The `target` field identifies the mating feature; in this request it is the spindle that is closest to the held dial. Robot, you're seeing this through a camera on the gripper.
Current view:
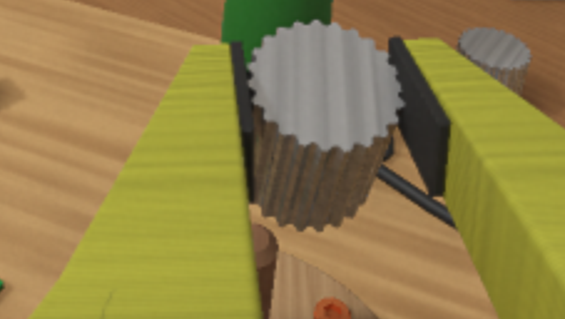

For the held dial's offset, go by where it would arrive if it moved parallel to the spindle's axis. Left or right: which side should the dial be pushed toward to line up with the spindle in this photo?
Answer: left
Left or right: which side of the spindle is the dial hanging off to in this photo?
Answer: right
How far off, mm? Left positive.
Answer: -5.9 mm
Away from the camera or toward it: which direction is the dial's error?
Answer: Toward the camera.
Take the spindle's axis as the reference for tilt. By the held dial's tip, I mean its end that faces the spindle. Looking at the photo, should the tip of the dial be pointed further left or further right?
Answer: It should be pointed further right.
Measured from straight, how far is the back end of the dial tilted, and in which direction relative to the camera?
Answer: 14°, toward the camera
